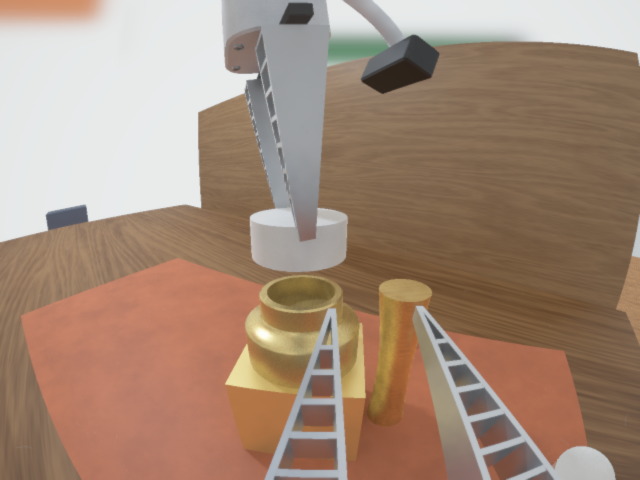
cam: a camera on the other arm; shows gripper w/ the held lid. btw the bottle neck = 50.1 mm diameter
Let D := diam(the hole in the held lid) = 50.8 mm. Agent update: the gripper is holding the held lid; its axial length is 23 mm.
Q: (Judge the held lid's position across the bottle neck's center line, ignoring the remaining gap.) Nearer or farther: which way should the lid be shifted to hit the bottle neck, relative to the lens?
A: Nearer

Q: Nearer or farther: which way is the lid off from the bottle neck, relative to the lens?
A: Farther

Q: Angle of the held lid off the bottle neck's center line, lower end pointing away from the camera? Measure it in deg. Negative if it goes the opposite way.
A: +0.6

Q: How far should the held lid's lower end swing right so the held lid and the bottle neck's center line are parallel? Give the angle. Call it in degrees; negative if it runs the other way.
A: +0.5

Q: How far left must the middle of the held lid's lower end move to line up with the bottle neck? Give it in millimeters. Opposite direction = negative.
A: -0.7

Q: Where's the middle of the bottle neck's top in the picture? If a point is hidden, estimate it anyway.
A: (301, 290)

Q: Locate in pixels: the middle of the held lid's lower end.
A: (299, 254)

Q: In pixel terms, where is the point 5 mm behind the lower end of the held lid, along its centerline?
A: (298, 246)

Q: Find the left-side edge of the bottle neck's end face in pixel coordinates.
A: (261, 291)

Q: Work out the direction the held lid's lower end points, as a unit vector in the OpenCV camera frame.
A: [-0.01, 0.96, 0.28]

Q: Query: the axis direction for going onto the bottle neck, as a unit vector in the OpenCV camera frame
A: [0.00, 0.96, 0.27]

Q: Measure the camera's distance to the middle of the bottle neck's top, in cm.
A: 17.4 cm

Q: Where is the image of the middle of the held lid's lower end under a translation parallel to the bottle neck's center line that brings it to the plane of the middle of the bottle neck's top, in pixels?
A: (299, 288)

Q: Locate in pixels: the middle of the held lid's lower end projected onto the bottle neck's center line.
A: (300, 255)

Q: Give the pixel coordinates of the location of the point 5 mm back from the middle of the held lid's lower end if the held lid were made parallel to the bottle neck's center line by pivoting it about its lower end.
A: (298, 246)
